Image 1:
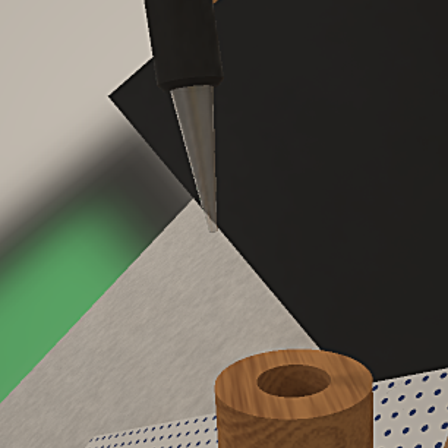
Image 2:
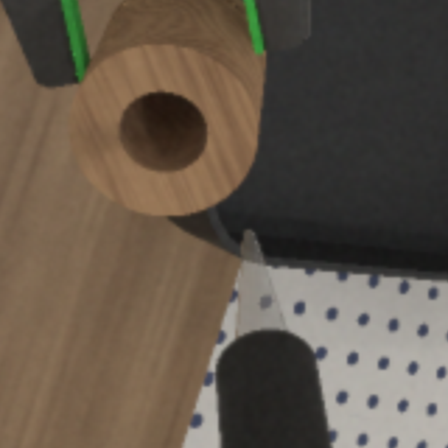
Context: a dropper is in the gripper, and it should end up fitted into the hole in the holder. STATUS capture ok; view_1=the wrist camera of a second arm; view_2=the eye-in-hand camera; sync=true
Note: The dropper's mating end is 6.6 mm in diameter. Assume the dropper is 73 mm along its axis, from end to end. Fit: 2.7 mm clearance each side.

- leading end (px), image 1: (213, 231)
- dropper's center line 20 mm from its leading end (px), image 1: (194, 106)
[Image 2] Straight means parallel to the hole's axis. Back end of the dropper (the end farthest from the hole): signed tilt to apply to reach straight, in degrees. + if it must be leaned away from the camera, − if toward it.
-4°
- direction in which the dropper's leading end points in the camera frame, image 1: [0.13, 0.98, 0.11]
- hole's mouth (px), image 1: (293, 380)
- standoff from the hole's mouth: 24.1 mm
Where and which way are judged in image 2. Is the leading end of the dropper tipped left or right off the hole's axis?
left
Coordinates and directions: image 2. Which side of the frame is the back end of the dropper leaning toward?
Right
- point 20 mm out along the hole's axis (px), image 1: (289, 261)
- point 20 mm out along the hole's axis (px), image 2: (144, 203)
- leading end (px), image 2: (249, 234)
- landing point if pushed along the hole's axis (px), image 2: (258, 145)
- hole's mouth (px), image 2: (163, 132)
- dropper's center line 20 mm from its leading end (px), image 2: (263, 346)
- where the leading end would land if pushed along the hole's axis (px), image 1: (221, 370)
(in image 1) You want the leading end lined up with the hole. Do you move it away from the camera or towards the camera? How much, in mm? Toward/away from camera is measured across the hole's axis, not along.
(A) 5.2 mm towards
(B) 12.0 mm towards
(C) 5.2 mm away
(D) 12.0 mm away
A
